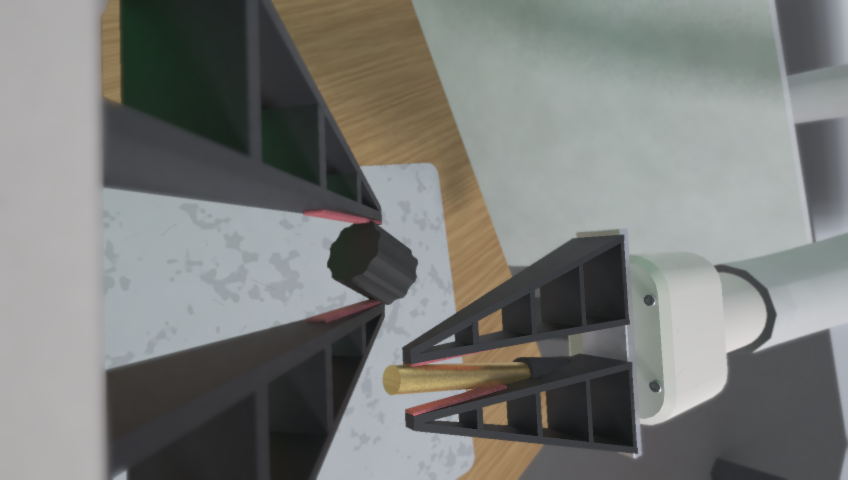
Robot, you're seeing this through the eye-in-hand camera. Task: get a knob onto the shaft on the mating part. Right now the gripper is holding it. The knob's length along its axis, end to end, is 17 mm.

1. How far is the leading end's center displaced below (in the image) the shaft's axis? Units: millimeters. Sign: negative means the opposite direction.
-29.4

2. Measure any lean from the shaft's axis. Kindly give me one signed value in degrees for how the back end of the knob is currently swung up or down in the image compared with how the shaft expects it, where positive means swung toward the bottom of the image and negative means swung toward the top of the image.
-15°

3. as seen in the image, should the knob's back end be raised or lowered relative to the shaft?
it should be lowered.

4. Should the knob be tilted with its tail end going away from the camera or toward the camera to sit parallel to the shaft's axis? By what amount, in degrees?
Away, 12°

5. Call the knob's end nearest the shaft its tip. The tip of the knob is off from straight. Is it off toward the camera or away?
away

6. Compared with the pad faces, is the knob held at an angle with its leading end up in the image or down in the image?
Down

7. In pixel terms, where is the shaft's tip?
(391, 379)

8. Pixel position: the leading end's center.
(392, 275)

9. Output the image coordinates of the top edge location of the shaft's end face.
(392, 365)

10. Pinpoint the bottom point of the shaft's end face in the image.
(390, 395)

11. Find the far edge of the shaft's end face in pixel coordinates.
(382, 378)

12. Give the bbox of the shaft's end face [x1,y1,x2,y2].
[382, 364, 400, 395]

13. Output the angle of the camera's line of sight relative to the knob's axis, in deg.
45°

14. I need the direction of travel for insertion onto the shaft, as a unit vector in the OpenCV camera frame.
[0.73, 0.16, 0.66]

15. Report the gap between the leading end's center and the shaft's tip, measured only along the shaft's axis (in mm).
3.6 mm

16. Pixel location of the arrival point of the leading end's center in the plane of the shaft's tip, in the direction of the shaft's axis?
(401, 276)

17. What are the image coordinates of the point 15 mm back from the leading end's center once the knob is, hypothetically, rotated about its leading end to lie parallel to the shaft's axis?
(348, 268)
